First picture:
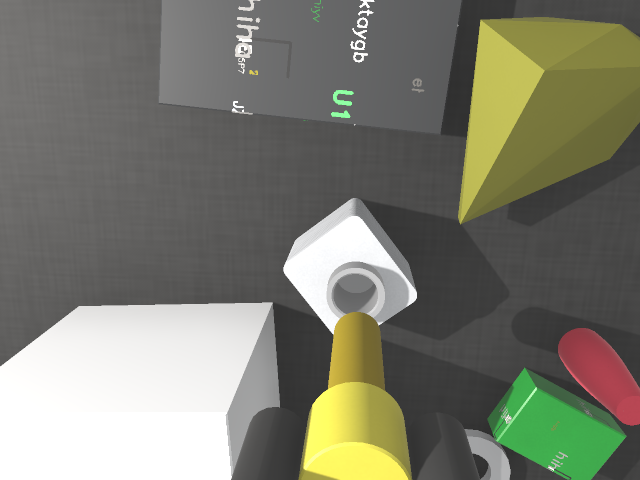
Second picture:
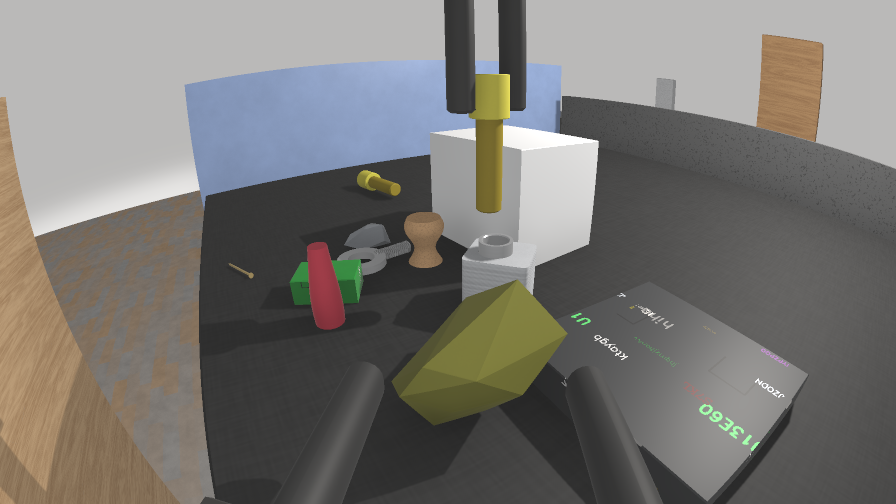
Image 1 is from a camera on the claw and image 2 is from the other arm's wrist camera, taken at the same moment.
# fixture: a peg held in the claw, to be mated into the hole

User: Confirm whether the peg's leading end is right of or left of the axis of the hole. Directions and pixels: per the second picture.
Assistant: left

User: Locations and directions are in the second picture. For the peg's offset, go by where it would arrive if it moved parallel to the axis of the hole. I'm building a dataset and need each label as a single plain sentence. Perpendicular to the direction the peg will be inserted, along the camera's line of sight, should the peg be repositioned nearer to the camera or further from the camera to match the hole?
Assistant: It should be repositioned nearer to the camera.

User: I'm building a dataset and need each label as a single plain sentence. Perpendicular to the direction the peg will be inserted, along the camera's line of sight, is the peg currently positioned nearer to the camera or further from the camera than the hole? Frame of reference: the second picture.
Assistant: It is positioned further from the camera.
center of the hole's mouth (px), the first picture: [355, 295]
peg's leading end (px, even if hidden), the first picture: [357, 332]
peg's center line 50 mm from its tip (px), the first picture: [356, 413]
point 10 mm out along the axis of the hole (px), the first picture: [355, 305]
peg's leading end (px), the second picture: [488, 209]
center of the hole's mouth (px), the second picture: [495, 239]
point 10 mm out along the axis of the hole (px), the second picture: [496, 224]
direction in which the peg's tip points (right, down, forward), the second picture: [0.02, 0.91, 0.41]
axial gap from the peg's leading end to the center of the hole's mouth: 17 mm
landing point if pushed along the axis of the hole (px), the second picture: [488, 236]
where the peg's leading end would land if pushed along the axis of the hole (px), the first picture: [357, 312]
